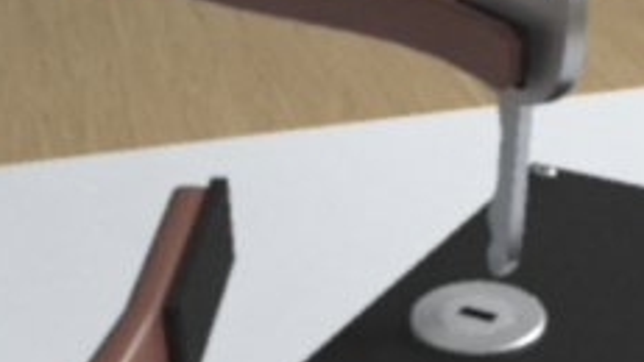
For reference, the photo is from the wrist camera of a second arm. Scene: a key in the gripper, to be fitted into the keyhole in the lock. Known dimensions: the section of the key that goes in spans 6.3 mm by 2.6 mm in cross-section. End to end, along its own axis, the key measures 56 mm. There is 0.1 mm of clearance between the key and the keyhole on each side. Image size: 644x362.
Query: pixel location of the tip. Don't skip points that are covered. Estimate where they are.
(500, 272)
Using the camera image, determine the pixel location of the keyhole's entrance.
(477, 314)
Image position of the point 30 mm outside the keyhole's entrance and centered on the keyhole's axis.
(478, 151)
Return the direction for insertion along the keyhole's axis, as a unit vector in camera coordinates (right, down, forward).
[-0.04, 0.91, 0.41]
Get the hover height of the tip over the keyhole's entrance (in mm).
7.5 mm
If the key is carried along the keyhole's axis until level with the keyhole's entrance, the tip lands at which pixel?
(499, 311)
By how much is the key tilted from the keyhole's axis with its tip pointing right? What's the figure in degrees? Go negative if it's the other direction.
-4
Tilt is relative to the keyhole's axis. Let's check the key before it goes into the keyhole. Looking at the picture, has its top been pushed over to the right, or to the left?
Right
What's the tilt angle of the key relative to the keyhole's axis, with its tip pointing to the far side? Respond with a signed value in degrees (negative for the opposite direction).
-7
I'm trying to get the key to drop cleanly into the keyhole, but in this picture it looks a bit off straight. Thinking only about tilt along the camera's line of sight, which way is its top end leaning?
Away from the camera
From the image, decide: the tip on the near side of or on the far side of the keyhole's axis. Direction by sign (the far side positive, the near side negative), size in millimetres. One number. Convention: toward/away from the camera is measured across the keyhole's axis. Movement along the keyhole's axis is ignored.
0.9
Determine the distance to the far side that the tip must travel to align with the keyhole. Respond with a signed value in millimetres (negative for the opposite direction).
-0.9
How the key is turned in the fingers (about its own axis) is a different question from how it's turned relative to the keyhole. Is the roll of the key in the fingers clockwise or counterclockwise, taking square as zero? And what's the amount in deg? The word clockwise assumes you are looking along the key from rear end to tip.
Can't tell exactly from this view: probably between 12 deg clockwise and 22 deg counterclockwise. A closer look or another angle would help.
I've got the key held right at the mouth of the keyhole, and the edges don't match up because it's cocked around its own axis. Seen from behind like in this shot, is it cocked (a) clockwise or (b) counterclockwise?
a
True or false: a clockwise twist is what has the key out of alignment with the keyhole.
True
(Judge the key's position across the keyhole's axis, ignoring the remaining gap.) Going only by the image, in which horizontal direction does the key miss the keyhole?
Rightward
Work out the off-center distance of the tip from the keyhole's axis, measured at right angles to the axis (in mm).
3.8 mm
